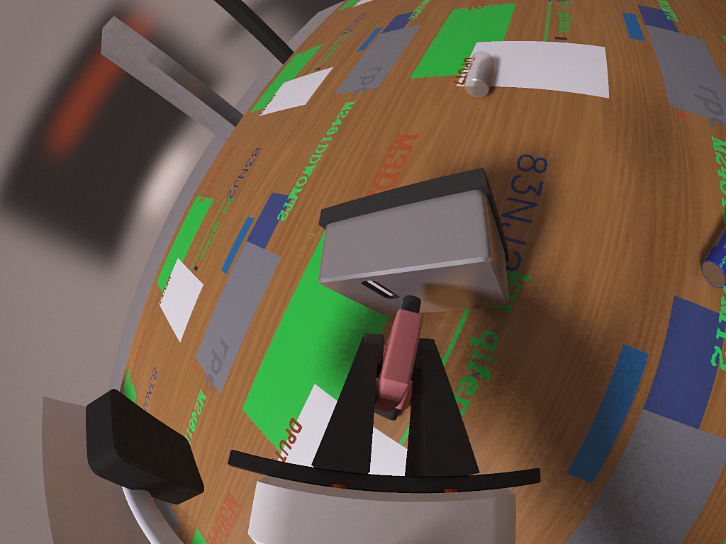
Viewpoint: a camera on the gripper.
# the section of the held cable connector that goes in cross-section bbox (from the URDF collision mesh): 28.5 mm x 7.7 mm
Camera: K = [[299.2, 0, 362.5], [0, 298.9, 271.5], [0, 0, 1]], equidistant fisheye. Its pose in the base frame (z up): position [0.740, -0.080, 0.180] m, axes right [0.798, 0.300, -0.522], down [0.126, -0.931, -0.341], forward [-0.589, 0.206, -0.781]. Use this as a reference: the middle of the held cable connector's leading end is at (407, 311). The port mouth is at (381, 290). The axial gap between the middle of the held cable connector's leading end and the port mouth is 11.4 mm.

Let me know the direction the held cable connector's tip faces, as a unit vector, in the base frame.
[-0.22, 0.92, -0.31]
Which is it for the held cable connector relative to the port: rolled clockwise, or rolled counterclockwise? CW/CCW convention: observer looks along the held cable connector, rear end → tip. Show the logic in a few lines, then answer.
Across its tip, its midline runs from (399, 309) to (415, 313)
Matched to the port, that would run from (399, 311) to (415, 311)
So it's rolled about 33° clockwise
Final answer: clockwise
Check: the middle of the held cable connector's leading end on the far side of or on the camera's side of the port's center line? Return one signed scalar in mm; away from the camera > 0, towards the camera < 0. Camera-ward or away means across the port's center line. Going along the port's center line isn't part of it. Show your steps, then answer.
Tip at (407, 311), port at (381, 290)
Gap along the axis ≈ 11.4 mm
Pushed straight in, it lands at (408, 287)
Its miss has a component of 4.3 px towards the camera
Scale that way ≈ 0.64 px/mm
Offset = 4.3 / 0.64 = 6.7 mm
Final answer: -6.7
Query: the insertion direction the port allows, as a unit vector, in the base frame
[-0.26, 0.97, 0.00]
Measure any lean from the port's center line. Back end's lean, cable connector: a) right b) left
b
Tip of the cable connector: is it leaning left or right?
Right.
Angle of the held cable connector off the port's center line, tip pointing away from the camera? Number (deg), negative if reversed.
16
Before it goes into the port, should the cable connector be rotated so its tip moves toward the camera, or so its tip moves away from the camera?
It should be rotated so its tip moves toward the camera.
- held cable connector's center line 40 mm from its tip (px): (387, 396)
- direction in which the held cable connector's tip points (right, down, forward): [0.26, -0.78, 0.57]
